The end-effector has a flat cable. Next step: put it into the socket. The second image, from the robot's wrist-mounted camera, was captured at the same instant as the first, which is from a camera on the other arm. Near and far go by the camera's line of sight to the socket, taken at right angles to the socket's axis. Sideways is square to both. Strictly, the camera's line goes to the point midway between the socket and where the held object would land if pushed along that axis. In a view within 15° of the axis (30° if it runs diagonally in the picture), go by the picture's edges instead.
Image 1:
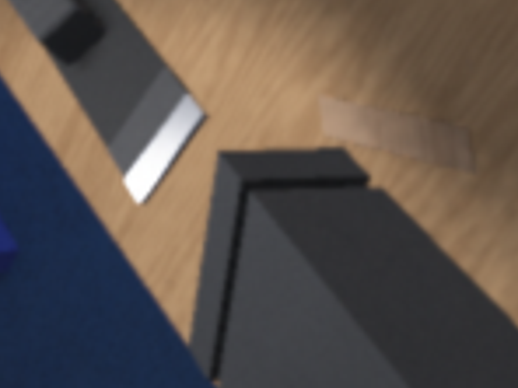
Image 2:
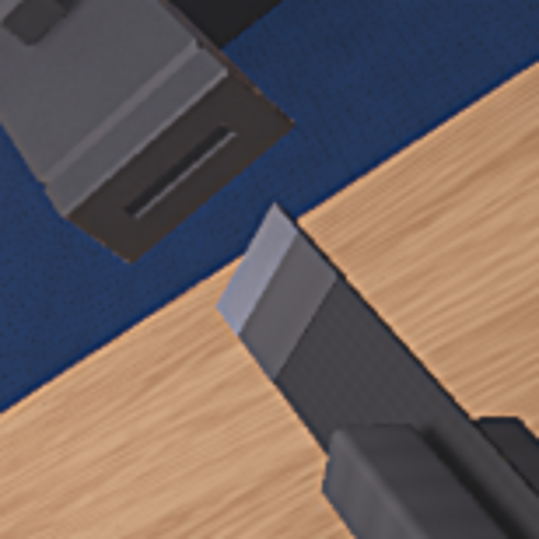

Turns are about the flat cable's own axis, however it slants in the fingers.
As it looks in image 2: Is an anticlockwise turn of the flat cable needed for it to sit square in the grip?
Yes
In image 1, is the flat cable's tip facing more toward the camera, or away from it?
Toward
